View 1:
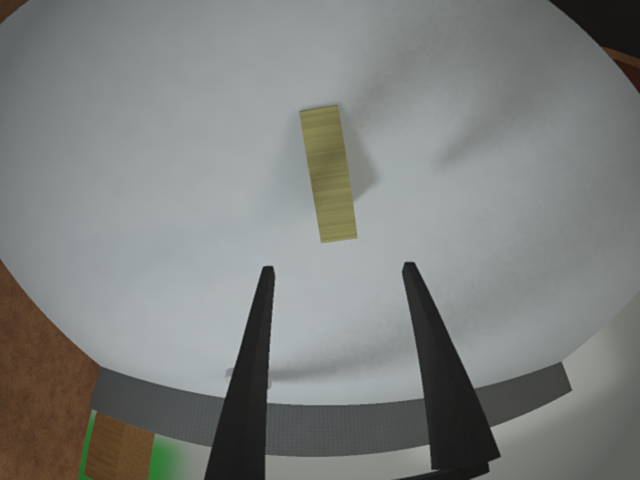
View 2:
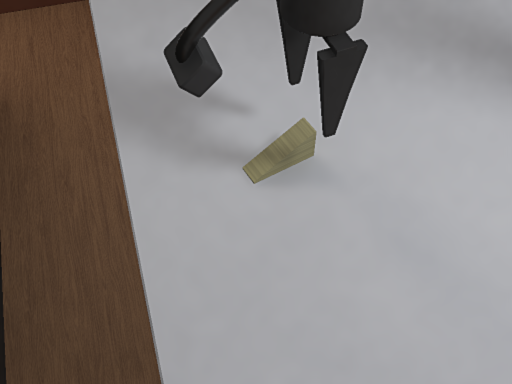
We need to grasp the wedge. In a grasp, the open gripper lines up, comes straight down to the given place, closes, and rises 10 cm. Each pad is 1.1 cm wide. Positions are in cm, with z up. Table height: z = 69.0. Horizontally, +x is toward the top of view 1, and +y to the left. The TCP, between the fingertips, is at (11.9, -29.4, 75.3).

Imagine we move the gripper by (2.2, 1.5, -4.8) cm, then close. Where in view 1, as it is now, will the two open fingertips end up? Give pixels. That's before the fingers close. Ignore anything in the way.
(257, 191) and (369, 187)

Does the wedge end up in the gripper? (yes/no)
yes

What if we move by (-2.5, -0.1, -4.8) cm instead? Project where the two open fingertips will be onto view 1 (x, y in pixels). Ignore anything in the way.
(287, 245) and (382, 242)

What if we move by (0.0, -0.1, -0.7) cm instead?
(277, 262) and (401, 258)
